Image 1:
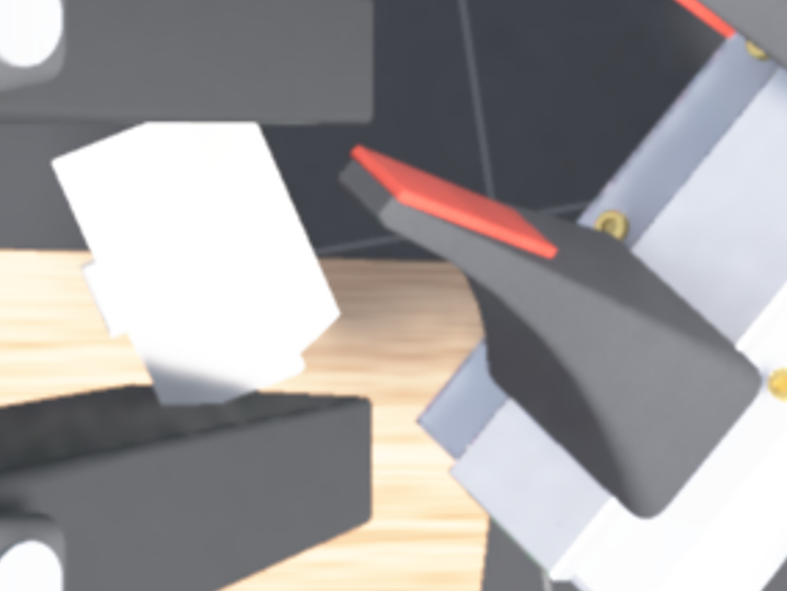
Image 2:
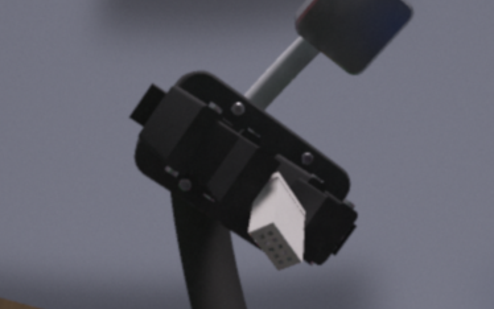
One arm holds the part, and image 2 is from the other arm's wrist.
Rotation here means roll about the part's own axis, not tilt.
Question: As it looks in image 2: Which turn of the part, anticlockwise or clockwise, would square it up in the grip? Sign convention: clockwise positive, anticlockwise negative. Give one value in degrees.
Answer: -22
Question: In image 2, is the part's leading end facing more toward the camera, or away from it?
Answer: Toward
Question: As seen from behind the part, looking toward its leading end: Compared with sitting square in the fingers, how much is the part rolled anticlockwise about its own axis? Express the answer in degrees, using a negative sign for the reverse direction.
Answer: 22
